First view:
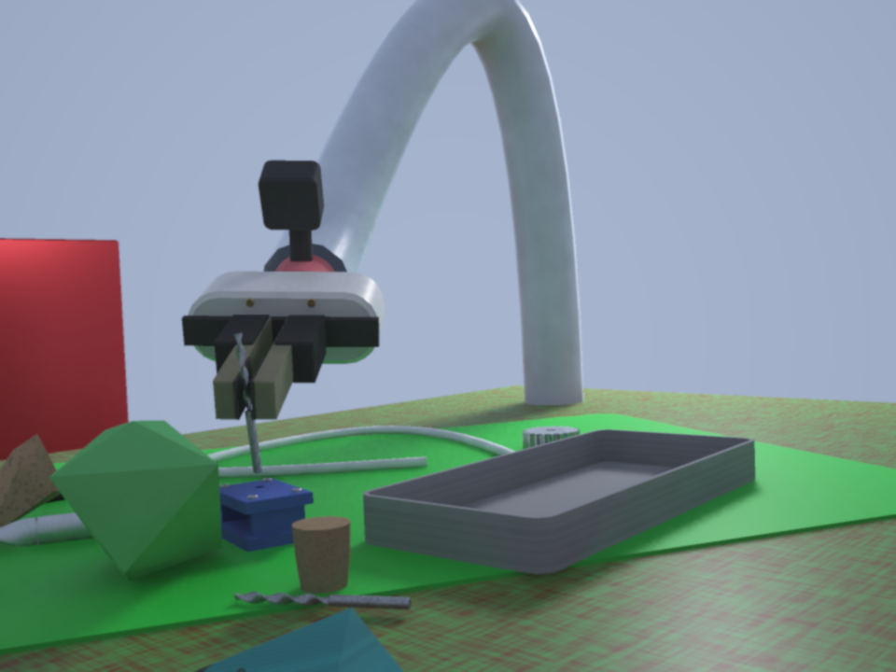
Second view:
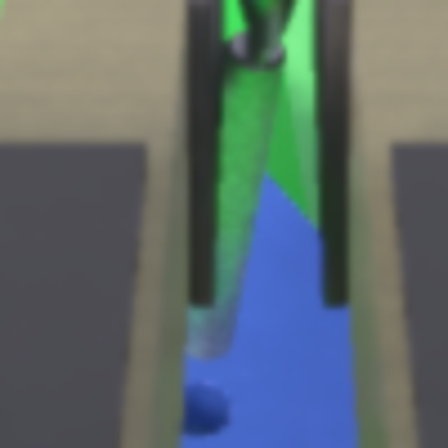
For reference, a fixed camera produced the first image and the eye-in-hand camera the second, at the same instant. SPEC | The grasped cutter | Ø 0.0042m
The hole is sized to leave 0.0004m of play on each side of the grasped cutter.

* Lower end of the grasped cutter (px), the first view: [257, 472]
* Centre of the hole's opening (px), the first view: [259, 487]
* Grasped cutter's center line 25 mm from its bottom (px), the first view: [250, 419]
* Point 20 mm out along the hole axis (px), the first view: [257, 444]
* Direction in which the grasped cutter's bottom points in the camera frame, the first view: [0.13, 0.99, 0.06]
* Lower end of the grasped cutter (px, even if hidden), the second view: [204, 342]
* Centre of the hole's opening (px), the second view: [198, 408]
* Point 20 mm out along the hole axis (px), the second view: [207, 225]
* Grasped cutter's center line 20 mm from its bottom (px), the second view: [239, 147]
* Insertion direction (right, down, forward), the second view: [-0.05, 0.80, 0.60]
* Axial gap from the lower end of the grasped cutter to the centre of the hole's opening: 7 mm
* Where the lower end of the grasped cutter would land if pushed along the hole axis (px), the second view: [201, 403]
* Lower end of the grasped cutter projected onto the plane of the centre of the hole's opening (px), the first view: [258, 487]
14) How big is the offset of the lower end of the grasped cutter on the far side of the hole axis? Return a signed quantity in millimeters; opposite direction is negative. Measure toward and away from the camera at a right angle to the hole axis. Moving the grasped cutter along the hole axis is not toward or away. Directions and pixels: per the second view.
0
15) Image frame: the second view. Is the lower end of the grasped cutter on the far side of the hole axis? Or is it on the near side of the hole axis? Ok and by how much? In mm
0 mm
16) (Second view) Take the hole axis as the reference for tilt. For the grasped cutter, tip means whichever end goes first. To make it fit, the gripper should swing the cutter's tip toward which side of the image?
Right
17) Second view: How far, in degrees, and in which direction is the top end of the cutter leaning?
5° to the right
